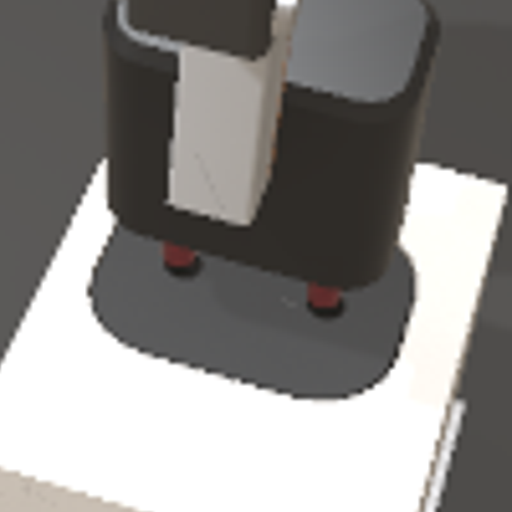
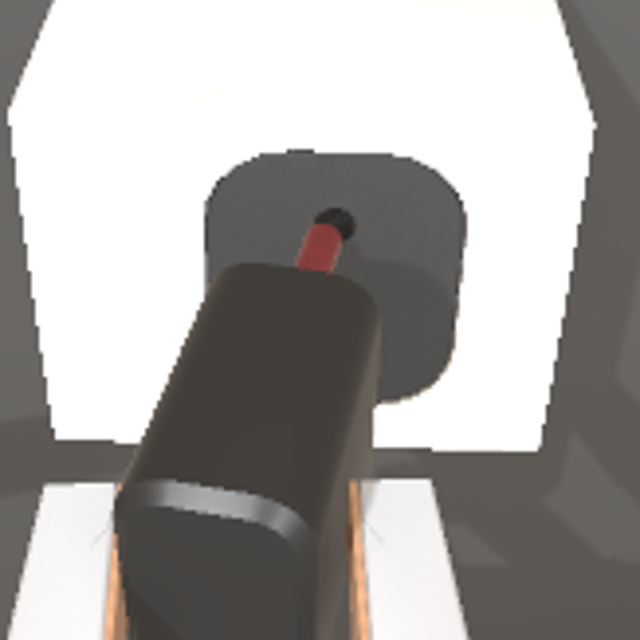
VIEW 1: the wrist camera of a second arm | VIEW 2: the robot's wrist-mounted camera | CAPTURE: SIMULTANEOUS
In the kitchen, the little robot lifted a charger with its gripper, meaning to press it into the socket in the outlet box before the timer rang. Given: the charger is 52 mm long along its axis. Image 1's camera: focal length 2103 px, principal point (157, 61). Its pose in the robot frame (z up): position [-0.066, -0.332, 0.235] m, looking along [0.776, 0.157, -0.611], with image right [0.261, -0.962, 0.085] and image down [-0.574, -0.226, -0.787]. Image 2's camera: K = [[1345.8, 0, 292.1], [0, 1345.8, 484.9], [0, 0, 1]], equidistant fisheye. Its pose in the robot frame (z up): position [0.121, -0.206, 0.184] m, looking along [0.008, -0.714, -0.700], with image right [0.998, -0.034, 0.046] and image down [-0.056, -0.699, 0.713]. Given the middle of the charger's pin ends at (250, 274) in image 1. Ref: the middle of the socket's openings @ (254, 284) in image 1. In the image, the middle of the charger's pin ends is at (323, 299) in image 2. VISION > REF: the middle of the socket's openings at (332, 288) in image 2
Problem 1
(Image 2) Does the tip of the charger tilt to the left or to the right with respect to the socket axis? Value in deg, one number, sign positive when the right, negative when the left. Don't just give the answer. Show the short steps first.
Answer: Tip at (323, 299)
50 mm back along its center line: (219, 608)
If it were straight, that would be at (317, 616)
The difference has a component of 97.7 px to the left
At about 10.29 px/mm, that's 97.7 / 10.29 = 9.5 mm
Its tail end leans asin(9.5 / 50) = 11° that way, so its tip points to the right
Answer: 11
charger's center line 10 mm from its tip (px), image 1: (254, 231)
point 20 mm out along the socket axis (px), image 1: (269, 173)
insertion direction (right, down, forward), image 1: [-0.06, 0.74, 0.67]
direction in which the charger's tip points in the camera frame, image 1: [-0.01, 0.61, 0.79]
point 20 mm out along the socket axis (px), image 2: (331, 393)
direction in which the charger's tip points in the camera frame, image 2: [0.22, -0.70, 0.68]
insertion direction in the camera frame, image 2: [0.03, -0.71, 0.70]
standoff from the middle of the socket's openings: 2.9 mm
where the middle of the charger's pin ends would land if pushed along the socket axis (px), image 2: (323, 285)
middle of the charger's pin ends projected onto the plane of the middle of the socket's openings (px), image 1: (248, 289)
